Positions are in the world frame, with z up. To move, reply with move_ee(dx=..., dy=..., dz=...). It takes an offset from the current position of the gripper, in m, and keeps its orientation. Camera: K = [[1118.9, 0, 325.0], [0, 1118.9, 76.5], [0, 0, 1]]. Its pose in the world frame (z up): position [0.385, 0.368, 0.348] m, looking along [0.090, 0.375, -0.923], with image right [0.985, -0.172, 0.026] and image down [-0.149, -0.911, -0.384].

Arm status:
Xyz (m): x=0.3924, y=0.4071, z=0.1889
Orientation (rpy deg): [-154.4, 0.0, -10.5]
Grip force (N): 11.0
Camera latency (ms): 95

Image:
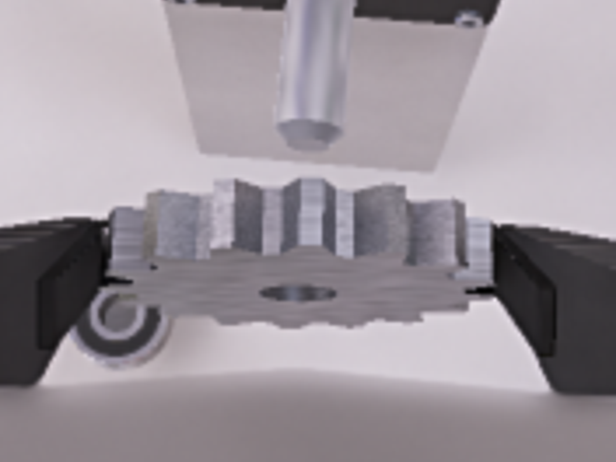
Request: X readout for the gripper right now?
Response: 0.3924
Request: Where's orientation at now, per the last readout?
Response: [-154.4, 0.0, -10.5]
